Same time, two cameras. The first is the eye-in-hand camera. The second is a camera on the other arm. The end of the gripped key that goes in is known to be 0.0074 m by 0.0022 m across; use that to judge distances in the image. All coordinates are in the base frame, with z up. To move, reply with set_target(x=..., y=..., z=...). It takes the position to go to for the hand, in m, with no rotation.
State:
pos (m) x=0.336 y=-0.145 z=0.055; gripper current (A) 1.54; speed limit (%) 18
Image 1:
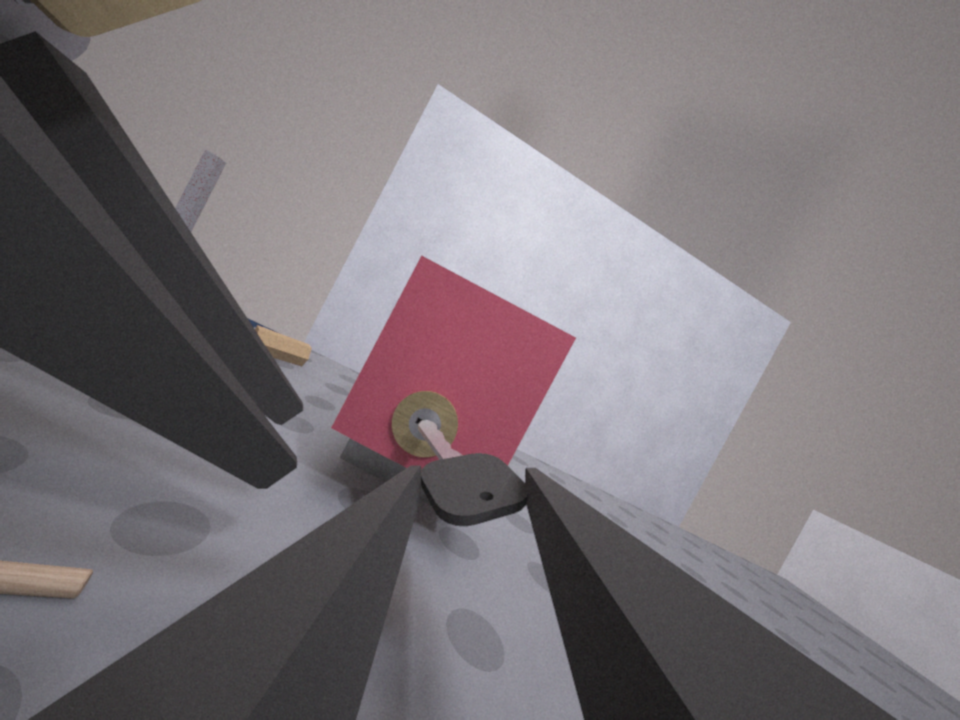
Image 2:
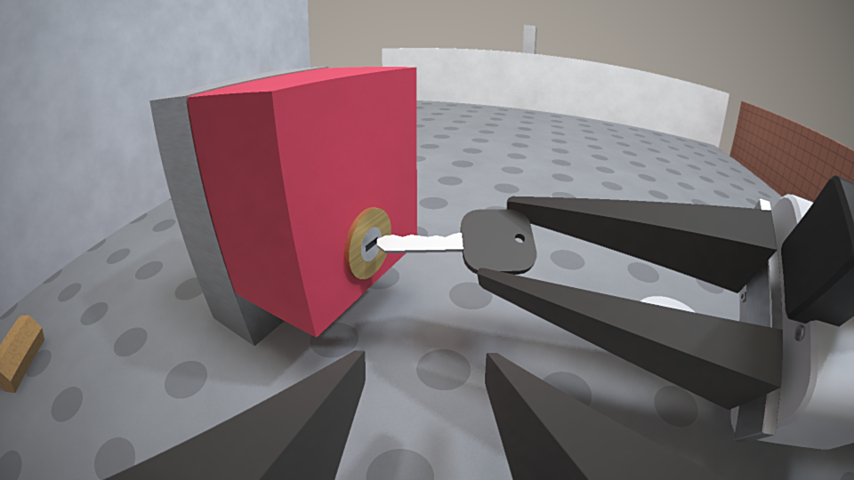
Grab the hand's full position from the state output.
x=0.336 y=-0.145 z=0.055
